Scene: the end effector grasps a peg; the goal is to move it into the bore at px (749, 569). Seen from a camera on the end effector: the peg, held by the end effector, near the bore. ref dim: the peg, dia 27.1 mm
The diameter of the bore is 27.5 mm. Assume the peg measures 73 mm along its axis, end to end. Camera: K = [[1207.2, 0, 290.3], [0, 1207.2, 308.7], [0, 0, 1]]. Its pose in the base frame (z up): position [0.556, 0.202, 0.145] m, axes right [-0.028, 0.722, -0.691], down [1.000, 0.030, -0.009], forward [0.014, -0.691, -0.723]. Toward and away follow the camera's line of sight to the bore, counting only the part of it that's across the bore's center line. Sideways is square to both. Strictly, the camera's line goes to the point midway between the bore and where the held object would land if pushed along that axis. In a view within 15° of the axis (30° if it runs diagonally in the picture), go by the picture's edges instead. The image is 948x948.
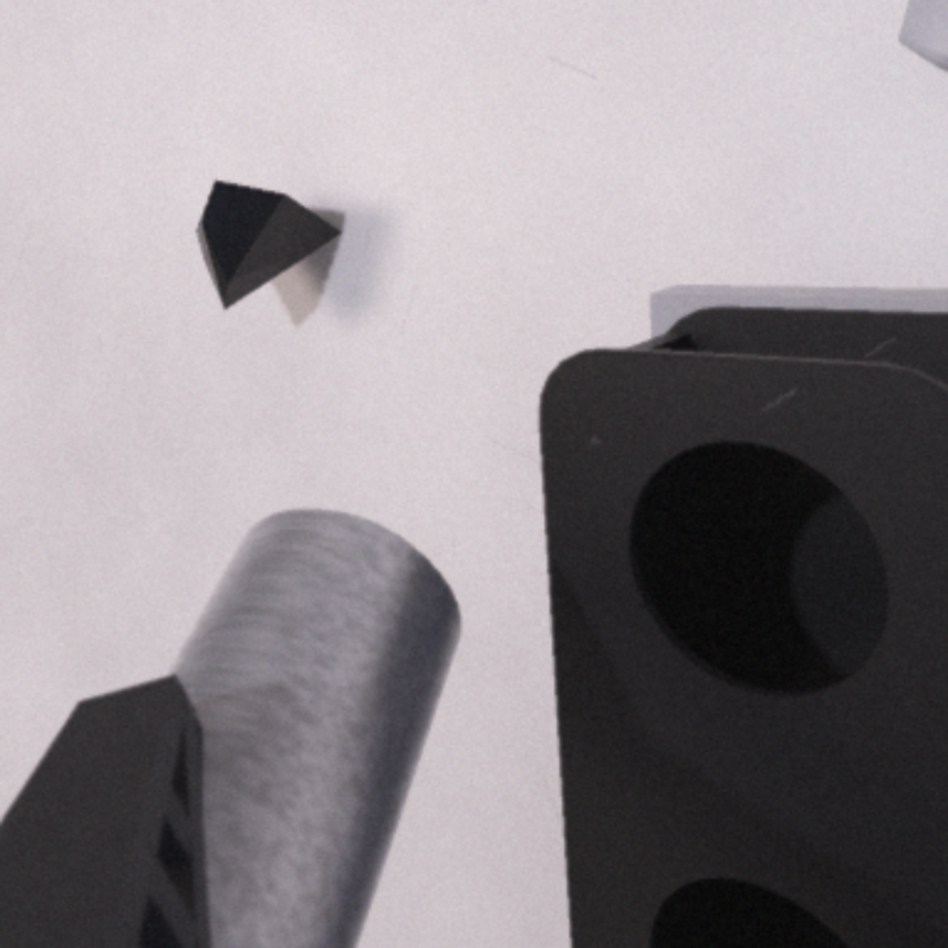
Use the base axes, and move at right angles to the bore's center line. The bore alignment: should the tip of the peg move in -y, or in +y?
+y

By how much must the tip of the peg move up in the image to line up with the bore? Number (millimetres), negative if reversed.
-19.7

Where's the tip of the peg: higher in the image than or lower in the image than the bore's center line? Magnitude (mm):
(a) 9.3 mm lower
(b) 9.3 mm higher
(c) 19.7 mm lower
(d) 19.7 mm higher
d

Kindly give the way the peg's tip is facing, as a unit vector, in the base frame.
[-0.56, -0.27, -0.78]

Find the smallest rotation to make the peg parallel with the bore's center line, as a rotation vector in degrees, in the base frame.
[16, -25, -3]

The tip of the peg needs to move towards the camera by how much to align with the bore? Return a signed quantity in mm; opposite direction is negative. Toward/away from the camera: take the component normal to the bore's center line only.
32.7

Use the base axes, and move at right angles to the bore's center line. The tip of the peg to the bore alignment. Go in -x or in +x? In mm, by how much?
-x, 2.5 mm

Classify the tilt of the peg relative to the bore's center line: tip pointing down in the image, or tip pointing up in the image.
Up

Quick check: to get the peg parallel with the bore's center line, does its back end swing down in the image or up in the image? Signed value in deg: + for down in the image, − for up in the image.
-30

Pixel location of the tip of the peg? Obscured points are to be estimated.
(351, 584)

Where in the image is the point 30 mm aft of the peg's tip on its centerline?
(251, 811)

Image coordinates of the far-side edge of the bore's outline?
(652, 618)

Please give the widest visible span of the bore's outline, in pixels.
284 px

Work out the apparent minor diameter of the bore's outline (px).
227 px

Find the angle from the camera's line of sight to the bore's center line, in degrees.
31 deg

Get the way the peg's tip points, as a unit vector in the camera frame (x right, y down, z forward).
[0.36, -0.56, 0.75]

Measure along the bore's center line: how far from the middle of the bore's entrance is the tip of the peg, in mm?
20.0 mm

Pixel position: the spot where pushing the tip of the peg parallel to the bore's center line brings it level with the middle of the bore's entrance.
(453, 534)
